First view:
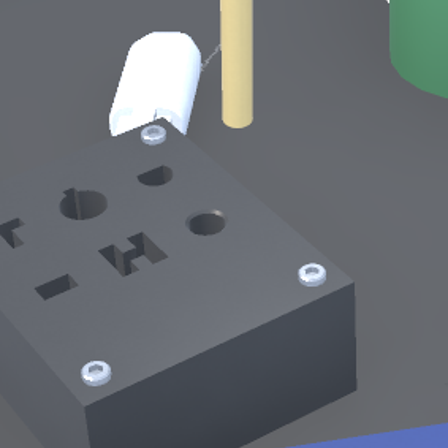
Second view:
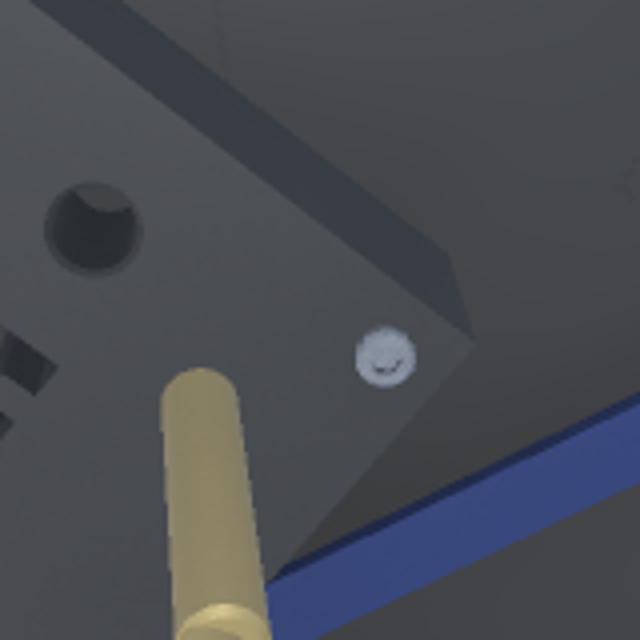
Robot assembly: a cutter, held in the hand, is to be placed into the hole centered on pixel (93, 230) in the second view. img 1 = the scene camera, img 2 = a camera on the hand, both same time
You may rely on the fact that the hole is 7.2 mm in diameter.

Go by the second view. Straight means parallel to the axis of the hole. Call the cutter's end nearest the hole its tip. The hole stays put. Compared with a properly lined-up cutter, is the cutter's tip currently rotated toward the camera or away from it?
The tip is rotated 3° toward the camera.

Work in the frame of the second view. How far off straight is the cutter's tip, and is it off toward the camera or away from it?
3°, toward the camera

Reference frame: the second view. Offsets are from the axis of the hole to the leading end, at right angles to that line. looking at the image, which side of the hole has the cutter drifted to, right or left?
right

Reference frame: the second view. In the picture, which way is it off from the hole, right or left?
right

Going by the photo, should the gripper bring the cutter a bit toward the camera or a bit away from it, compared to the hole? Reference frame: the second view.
A bit toward the camera, 2.8 mm.

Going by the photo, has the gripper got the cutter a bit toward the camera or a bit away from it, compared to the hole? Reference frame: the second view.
A bit away from the camera, 2.8 mm.

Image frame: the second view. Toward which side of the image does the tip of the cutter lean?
Left

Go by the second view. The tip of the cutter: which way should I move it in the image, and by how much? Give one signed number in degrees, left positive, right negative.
-4°
